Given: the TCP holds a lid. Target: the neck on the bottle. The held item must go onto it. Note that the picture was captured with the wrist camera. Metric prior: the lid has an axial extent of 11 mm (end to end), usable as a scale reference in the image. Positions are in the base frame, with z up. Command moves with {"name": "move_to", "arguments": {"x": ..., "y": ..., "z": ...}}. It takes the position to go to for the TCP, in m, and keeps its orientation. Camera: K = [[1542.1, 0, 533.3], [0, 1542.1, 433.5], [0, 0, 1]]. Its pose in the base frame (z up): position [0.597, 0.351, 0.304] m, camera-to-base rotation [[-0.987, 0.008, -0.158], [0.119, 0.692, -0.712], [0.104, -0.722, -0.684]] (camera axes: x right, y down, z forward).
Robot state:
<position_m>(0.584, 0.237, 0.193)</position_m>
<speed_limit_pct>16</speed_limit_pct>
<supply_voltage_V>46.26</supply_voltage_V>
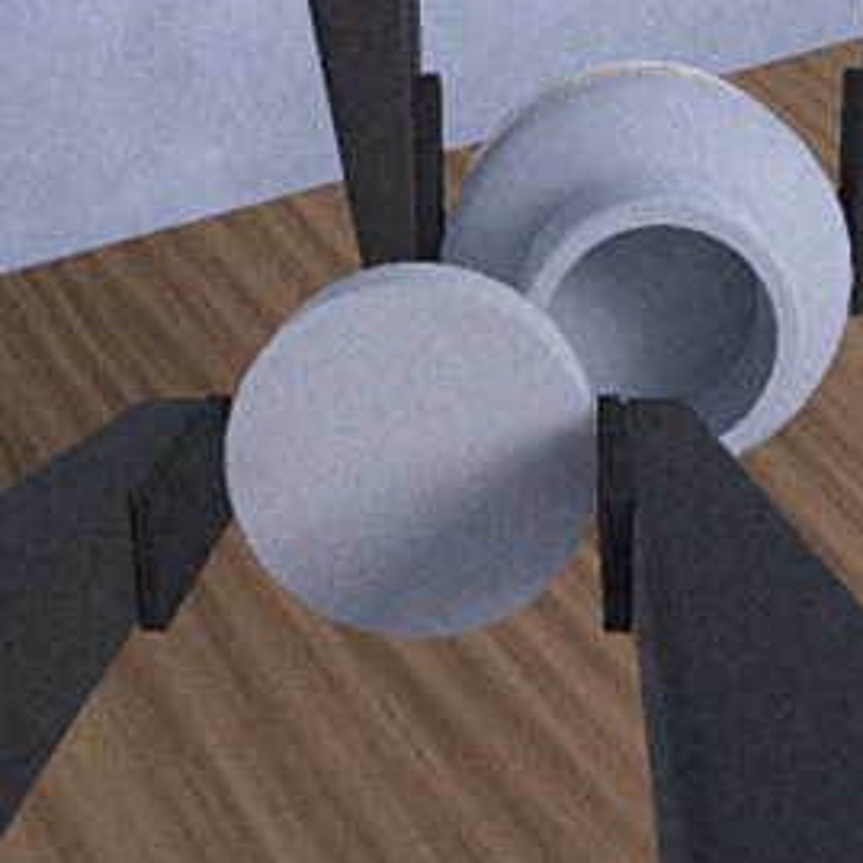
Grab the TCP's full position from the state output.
(0.584, 0.237, 0.193)

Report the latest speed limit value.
16%

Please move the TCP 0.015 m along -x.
{"name": "move_to", "arguments": {"x": 0.569, "y": 0.237, "z": 0.193}}
